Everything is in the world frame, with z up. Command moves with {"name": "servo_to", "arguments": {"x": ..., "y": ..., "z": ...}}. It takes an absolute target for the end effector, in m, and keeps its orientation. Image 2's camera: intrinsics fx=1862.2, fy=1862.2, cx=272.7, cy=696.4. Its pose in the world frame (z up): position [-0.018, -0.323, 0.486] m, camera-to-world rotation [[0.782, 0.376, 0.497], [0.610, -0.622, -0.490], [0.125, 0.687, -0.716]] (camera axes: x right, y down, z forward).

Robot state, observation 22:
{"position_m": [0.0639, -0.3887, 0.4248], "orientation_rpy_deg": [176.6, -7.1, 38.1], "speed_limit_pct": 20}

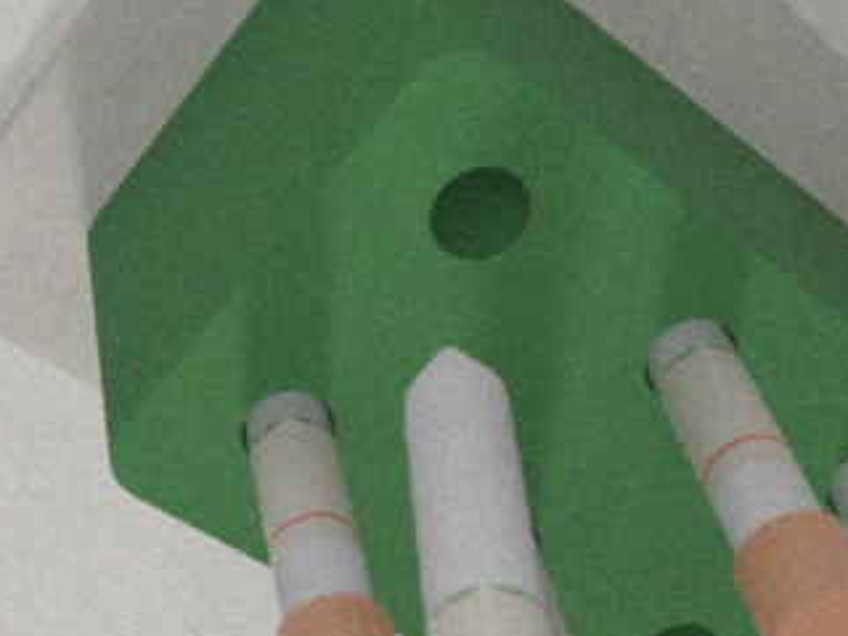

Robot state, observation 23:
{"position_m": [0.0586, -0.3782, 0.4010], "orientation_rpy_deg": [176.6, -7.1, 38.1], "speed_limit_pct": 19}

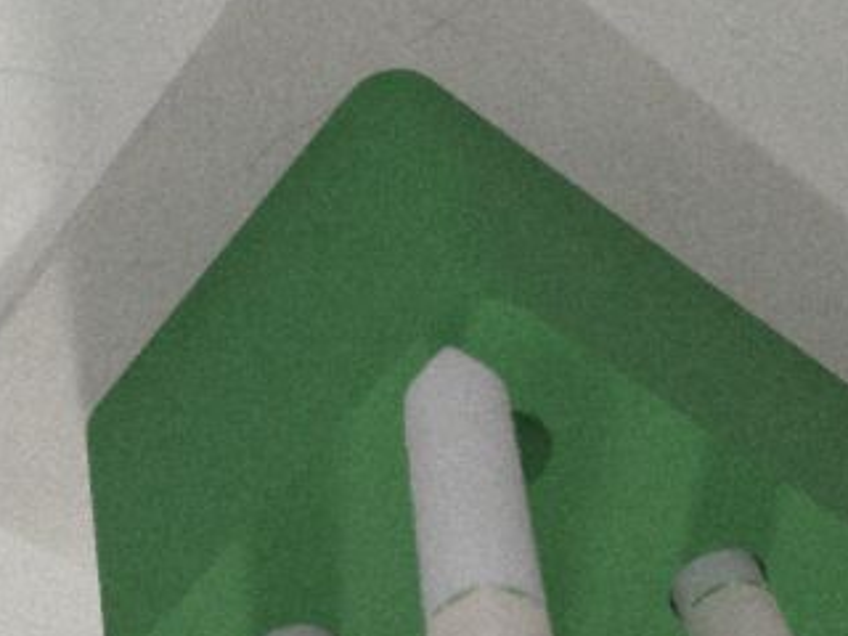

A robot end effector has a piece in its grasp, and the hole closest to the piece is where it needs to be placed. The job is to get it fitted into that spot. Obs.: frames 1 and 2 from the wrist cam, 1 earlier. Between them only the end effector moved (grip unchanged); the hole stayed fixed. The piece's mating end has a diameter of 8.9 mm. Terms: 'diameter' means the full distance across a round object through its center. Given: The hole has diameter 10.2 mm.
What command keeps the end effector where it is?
{"name": "servo_to", "arguments": {"x": 0.0586, "y": -0.3782, "z": 0.4010}}
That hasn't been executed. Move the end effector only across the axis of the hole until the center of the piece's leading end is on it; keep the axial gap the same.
{"name": "servo_to", "arguments": {"x": 0.0700, "y": -0.3837, "z": 0.4010}}
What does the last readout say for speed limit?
19%
